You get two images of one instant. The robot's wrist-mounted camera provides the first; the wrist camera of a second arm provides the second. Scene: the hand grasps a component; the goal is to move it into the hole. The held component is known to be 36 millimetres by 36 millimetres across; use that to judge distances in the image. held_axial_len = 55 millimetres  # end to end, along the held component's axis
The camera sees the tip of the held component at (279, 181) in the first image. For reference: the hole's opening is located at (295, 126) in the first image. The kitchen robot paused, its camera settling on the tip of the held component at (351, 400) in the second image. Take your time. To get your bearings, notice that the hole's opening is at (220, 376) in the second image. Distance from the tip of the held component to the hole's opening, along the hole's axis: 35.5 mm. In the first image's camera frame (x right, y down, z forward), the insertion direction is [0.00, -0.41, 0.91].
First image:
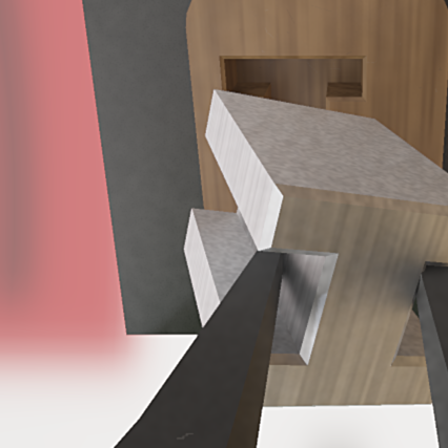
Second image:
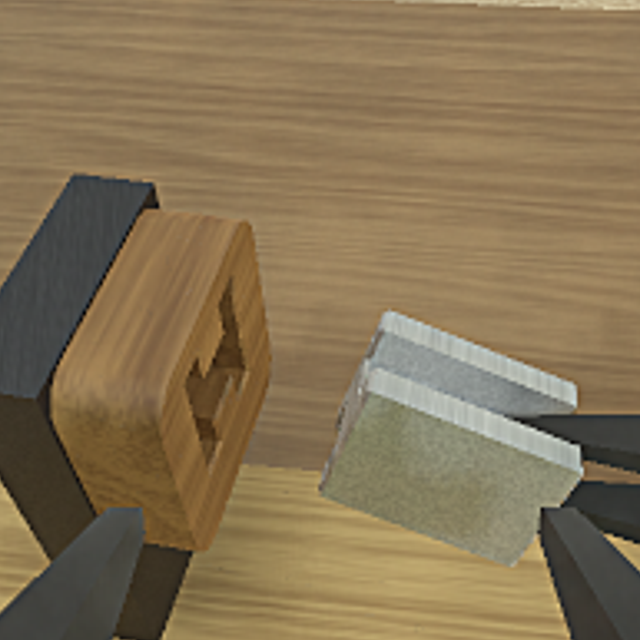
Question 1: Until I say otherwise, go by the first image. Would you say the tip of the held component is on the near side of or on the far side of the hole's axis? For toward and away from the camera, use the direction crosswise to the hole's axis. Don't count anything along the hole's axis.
far side
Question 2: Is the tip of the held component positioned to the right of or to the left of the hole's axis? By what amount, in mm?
left, 0.4 mm
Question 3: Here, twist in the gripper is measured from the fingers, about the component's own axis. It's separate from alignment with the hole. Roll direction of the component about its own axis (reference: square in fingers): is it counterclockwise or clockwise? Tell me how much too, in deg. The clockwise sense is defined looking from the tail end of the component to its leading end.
clockwise, 15 degrees
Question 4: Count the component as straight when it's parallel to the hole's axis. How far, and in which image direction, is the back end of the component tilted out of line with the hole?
19° to the right
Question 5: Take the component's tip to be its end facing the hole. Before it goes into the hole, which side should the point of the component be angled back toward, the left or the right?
It should be angled back toward the right.
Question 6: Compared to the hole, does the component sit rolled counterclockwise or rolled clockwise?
clockwise
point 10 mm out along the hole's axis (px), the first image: (292, 137)
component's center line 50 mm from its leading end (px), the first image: (354, 296)
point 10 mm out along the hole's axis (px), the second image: (257, 382)
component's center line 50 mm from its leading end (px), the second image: (529, 469)
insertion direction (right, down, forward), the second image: [-0.97, -0.16, 0.16]
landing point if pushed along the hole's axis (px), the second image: (217, 380)
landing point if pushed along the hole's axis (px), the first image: (291, 134)
